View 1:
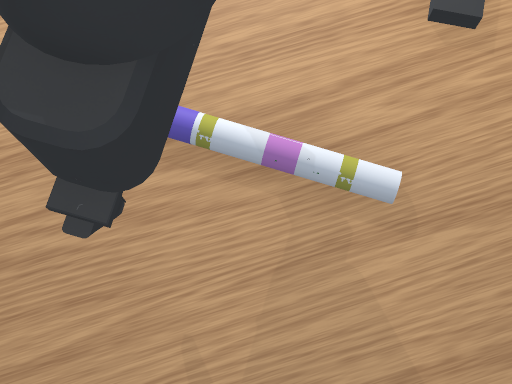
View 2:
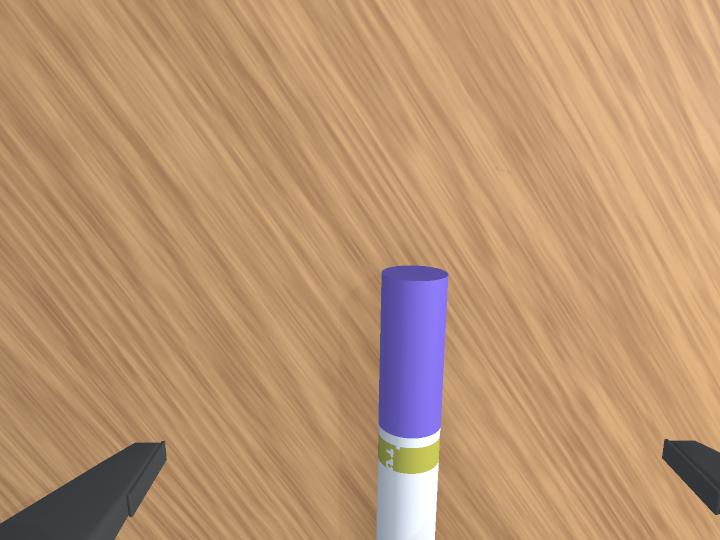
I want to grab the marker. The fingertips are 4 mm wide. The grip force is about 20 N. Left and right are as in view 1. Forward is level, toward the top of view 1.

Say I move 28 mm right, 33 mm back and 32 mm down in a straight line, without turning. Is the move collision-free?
Yes
